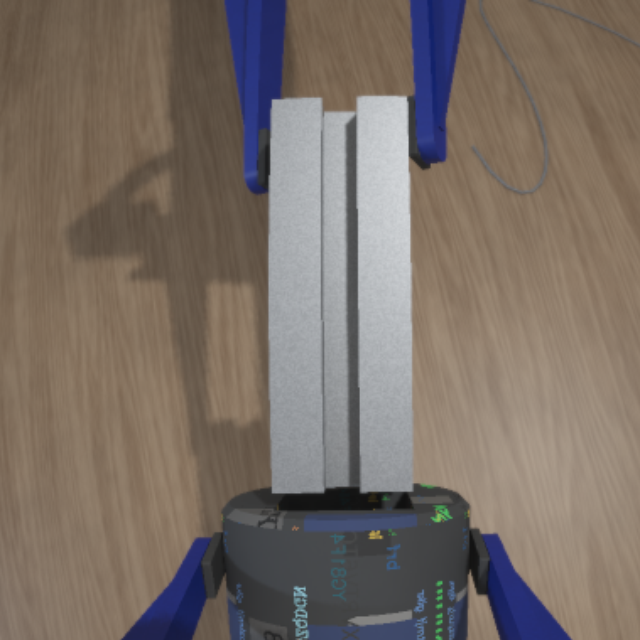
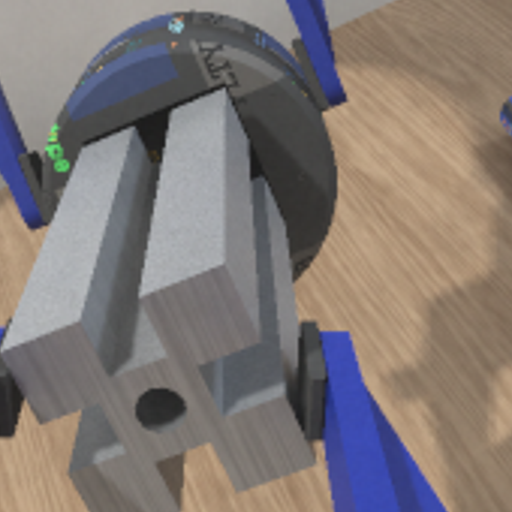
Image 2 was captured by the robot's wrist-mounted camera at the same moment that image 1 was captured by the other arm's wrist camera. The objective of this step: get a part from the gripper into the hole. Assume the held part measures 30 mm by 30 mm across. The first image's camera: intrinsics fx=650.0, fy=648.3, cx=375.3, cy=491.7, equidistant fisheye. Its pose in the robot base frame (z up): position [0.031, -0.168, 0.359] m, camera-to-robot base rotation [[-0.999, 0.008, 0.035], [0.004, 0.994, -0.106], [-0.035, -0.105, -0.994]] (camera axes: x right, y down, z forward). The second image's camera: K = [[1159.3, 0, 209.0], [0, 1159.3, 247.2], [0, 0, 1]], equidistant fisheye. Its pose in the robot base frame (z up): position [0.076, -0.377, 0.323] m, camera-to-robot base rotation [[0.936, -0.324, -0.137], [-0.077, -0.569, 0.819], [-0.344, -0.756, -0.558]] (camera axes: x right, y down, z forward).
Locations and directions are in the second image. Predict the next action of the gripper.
It's lined up and straight, so guide it straight in.
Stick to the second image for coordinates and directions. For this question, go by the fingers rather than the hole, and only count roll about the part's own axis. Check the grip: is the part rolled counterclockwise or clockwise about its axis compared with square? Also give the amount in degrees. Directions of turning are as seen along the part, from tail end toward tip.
24 degrees counterclockwise
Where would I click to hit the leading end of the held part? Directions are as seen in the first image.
[344, 483]
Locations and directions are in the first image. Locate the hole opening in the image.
[345, 498]
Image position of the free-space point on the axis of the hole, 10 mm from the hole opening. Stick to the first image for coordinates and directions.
[344, 456]
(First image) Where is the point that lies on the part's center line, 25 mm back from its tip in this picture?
[342, 376]
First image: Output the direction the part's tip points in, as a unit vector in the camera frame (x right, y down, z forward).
[0.01, 0.99, 0.15]
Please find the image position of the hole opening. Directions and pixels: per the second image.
[184, 180]
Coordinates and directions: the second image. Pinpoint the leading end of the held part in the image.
[184, 186]
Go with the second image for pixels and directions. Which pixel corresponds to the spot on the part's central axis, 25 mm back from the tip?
[179, 231]
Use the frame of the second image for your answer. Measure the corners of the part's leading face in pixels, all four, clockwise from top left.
[82, 148], [225, 87], [285, 224], [146, 280]
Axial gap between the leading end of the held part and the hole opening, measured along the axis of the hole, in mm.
3.7 mm
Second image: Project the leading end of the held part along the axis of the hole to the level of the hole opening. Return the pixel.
[185, 181]
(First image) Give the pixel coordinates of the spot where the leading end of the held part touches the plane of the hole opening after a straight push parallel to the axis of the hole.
[344, 498]
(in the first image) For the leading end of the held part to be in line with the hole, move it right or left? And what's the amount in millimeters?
0.1 mm right
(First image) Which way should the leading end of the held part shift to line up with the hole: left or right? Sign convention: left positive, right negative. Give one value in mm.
-0.1
